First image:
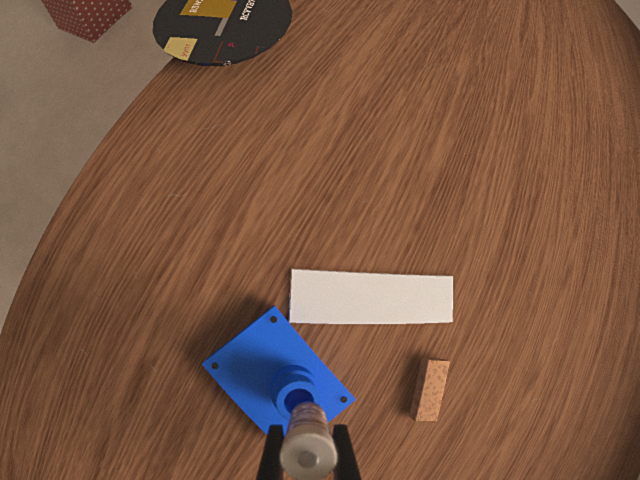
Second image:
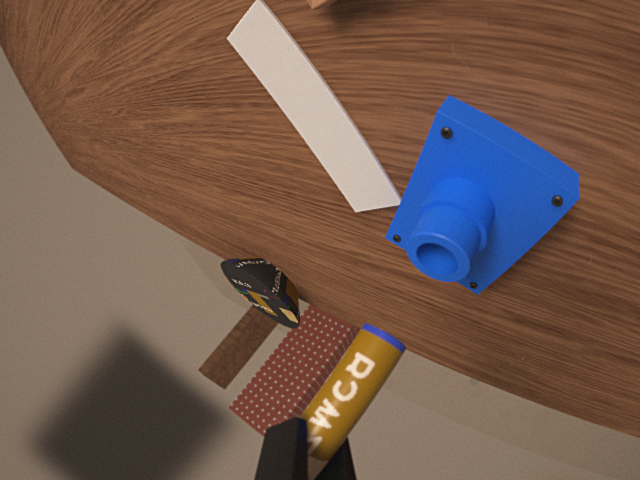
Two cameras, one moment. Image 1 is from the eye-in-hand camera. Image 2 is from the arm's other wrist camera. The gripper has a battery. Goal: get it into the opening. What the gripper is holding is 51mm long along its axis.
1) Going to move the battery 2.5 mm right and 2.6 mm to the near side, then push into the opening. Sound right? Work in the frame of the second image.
Not yet. Swing the battery's back end 13° to the near side, pivoting on its tip. Then make that move, and slide it straight in.
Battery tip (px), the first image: (308, 418)
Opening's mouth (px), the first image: (299, 402)
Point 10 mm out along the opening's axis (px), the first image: (301, 409)
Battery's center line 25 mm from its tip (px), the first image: (308, 434)
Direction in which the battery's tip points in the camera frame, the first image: [-0.01, 0.34, 0.94]
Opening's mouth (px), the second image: (436, 259)
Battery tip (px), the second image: (385, 335)
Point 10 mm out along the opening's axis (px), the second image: (424, 282)
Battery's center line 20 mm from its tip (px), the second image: (347, 393)
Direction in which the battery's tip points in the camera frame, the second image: [0.56, -0.78, 0.26]
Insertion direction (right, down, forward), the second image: [0.57, -0.68, 0.46]
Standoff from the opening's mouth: 30.2 mm
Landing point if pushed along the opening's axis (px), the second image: (428, 260)
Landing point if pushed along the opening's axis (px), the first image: (298, 395)
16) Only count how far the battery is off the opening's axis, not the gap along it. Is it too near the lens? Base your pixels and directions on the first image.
Yes
